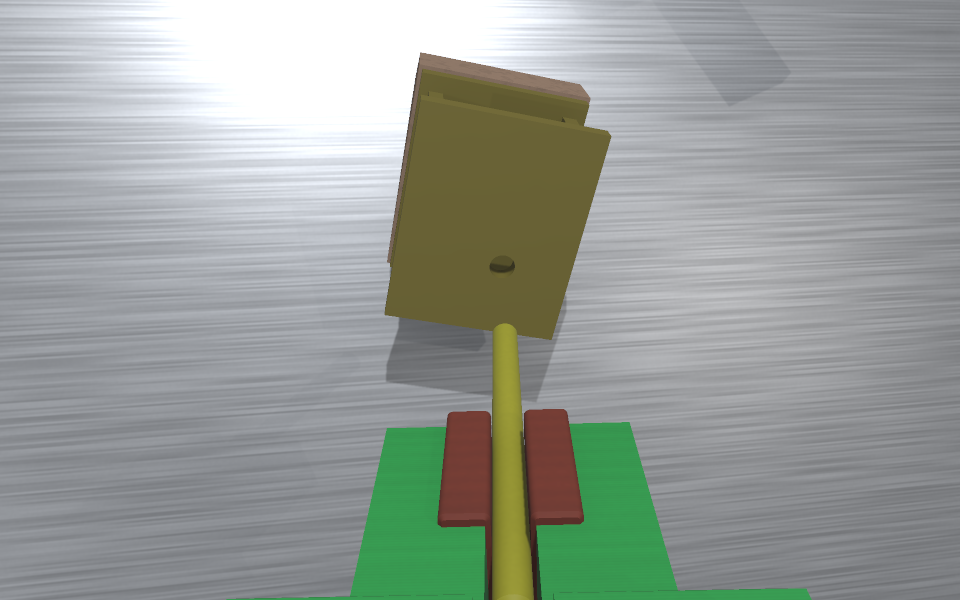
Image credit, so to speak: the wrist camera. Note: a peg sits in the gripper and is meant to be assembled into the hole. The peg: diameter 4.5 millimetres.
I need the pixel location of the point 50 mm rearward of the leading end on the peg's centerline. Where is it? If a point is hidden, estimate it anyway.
(510, 526)

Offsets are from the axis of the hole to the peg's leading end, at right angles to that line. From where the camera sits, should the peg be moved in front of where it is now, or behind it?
in front

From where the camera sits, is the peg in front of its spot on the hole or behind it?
behind

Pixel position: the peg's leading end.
(504, 333)

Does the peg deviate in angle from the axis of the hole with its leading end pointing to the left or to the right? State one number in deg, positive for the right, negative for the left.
3

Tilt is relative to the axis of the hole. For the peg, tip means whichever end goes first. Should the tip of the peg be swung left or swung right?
It should be swung left.

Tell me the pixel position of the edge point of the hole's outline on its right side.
(514, 264)

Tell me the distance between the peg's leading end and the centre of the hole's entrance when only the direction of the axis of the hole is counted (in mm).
20.8 mm

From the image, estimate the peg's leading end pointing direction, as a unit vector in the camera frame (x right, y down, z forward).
[0.02, -0.43, 0.91]

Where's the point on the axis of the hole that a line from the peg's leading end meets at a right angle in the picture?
(511, 318)

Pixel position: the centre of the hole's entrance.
(502, 266)

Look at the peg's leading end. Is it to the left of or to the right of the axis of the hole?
Left

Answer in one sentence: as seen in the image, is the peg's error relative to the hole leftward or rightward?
Its error is leftward.

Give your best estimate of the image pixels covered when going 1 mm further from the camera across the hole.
4.4

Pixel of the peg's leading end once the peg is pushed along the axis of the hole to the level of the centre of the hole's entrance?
(496, 280)

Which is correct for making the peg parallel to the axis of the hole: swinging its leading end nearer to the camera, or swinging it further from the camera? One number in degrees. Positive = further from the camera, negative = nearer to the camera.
-4

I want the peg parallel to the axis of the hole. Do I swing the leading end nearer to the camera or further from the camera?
Nearer
